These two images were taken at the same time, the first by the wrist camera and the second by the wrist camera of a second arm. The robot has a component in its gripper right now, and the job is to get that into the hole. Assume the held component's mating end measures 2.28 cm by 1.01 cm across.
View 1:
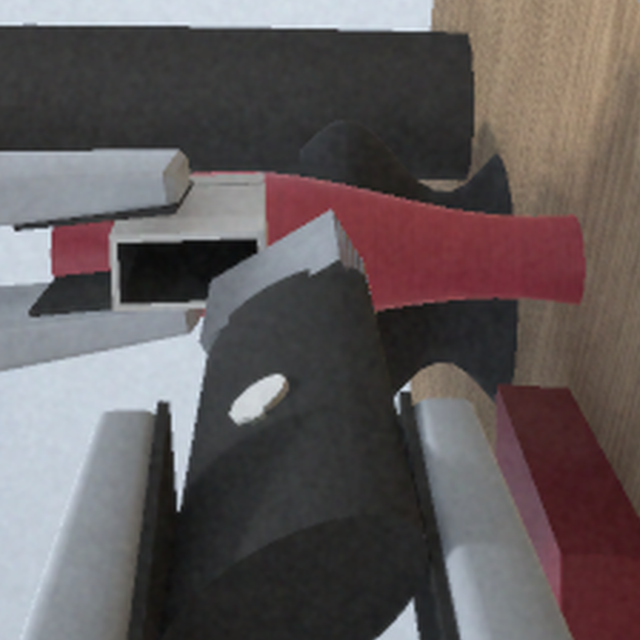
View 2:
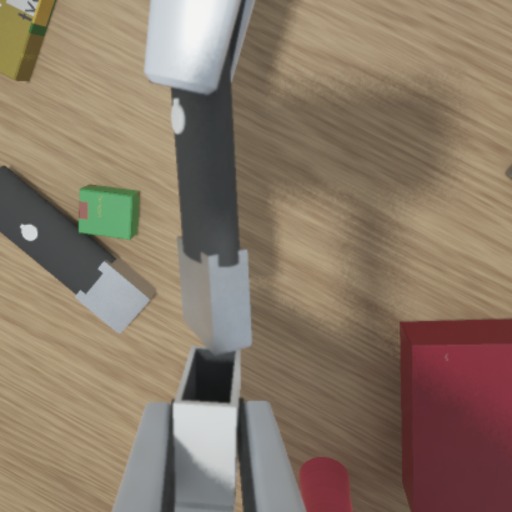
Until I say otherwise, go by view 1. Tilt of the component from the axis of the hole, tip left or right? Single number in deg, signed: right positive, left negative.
+1

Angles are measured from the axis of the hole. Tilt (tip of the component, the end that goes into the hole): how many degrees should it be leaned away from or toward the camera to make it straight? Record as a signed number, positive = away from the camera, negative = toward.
-4°

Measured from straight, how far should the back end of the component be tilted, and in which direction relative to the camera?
4°, away from the camera

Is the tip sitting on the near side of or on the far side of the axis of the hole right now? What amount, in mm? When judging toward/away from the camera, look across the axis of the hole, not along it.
2.2 mm to the near side

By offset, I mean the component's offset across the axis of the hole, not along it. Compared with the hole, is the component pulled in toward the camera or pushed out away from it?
Pulled in

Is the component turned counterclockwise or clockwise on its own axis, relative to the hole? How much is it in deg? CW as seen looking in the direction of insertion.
29° counterclockwise

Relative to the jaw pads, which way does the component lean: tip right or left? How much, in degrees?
1° right

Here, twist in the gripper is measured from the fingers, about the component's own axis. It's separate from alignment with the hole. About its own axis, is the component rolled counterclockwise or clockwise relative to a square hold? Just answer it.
Counterclockwise
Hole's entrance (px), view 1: [188, 271]
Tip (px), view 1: [287, 269]
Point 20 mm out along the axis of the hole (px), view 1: [178, 327]
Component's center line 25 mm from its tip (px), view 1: [287, 330]
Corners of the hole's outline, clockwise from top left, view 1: [116, 243], [257, 237], [259, 299], [119, 304]
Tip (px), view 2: [215, 333]
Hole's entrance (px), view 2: [211, 373]
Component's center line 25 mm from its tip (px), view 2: [209, 243]
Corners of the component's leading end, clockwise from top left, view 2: [184, 322], [215, 315], [250, 346], [214, 356]
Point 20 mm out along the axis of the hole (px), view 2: [211, 291]
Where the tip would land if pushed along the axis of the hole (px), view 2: [215, 341]
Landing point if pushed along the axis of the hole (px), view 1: [287, 264]
